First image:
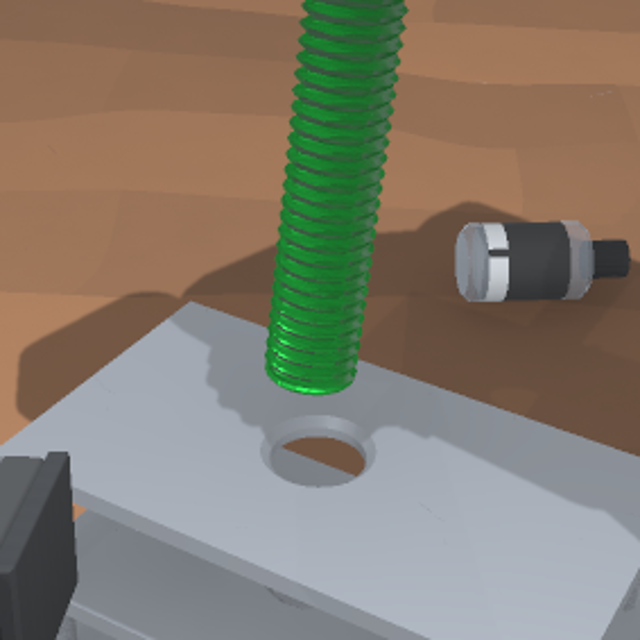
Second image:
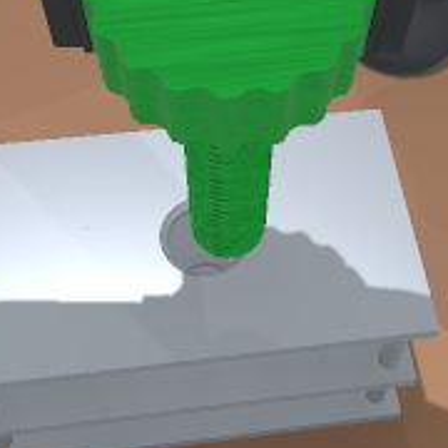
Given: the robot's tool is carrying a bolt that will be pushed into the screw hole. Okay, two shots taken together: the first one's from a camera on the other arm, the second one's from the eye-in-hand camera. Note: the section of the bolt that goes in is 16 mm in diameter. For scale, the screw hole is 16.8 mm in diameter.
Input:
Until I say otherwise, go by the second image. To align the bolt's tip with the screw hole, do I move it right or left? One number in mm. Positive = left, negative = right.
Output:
5.0
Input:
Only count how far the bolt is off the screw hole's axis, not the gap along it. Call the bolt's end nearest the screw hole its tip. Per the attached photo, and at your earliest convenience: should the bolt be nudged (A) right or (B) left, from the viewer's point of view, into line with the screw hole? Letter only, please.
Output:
B
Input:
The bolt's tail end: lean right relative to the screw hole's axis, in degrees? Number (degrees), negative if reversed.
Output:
-1
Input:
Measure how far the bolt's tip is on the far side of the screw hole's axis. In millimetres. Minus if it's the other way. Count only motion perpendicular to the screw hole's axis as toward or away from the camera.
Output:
-3.7
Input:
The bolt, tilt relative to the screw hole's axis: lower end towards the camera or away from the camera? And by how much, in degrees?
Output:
7° away
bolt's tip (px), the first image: [309, 373]
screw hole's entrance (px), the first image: [318, 449]
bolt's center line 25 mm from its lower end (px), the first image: [326, 239]
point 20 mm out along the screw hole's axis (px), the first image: [321, 353]
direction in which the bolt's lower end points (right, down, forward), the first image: [-0.14, 0.87, 0.47]
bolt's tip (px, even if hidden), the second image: [228, 223]
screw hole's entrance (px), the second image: [204, 235]
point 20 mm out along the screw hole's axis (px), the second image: [204, 187]
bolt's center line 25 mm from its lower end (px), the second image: [228, 173]
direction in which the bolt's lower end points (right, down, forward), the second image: [-0.02, 0.51, 0.86]
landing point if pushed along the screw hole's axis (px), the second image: [227, 250]
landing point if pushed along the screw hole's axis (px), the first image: [308, 428]
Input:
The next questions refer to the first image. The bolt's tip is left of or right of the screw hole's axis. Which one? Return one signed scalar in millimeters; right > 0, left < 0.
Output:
-1.9
